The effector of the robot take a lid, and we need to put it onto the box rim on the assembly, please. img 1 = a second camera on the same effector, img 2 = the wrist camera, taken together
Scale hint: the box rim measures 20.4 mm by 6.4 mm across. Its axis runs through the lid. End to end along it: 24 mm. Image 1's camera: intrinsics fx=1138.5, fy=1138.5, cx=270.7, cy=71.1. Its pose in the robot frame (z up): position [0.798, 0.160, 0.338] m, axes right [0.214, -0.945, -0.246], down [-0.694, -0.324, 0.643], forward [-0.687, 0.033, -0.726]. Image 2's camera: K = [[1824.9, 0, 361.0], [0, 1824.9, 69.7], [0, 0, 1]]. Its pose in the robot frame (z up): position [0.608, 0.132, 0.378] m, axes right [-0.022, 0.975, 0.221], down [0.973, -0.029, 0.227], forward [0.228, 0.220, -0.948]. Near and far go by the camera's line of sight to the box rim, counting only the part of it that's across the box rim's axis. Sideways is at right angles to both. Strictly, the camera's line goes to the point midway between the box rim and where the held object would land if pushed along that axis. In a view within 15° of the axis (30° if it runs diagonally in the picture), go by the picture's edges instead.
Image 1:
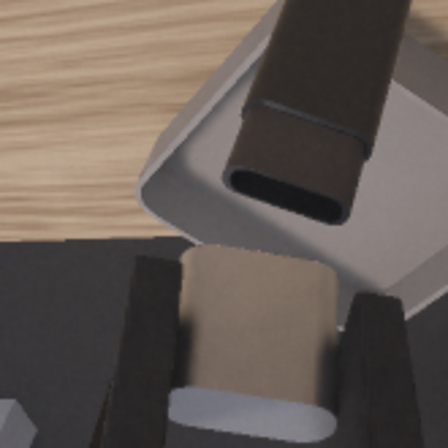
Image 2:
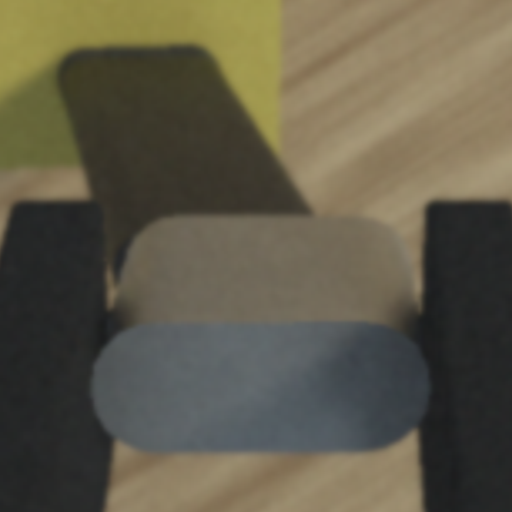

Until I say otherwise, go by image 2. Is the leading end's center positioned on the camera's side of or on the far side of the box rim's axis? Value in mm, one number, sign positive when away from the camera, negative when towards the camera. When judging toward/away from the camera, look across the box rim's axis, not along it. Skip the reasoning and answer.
-6.9
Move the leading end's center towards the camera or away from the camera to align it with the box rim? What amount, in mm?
6.9 mm away
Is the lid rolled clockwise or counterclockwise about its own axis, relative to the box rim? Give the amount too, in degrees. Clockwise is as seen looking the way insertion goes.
1.1° counterclockwise
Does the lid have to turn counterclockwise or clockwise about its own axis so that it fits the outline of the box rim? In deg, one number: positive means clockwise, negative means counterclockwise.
1.1
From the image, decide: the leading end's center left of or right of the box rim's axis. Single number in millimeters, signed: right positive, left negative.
3.3
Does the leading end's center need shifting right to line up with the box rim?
No
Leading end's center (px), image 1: (259, 271)
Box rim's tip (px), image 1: (285, 195)
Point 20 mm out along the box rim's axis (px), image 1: (251, 299)
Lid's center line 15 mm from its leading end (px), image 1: (253, 358)
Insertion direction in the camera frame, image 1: [0.25, -0.64, 0.73]
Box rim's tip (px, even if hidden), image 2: (249, 318)
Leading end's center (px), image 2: (269, 271)
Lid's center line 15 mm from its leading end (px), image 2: (264, 340)
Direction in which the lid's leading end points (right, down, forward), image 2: [-0.03, -0.24, 0.97]
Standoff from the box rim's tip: 9.3 mm
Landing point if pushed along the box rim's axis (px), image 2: (251, 237)
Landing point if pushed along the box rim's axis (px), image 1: (274, 226)
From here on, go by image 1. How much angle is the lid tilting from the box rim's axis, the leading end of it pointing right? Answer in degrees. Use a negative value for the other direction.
-11.3
